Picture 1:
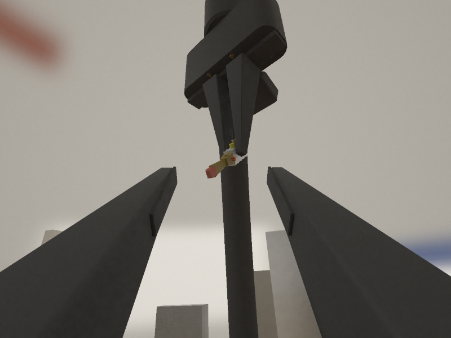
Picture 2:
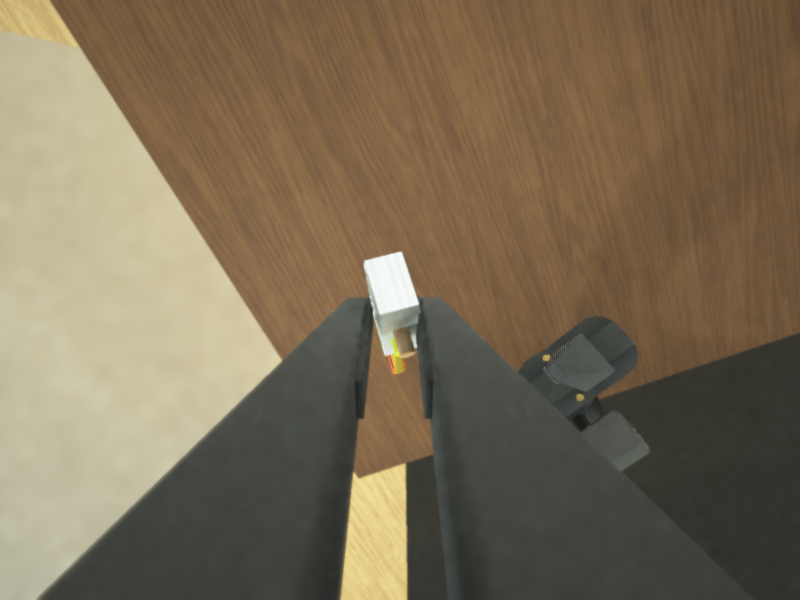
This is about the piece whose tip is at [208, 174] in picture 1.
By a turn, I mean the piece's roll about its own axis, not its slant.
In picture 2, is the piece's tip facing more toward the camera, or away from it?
Away
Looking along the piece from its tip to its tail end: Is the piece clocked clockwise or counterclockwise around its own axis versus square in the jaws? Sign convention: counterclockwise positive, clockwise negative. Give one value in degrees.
-15
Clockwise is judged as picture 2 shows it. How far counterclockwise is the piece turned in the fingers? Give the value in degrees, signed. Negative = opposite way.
15
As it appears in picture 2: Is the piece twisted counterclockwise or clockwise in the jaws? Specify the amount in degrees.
15° counterclockwise
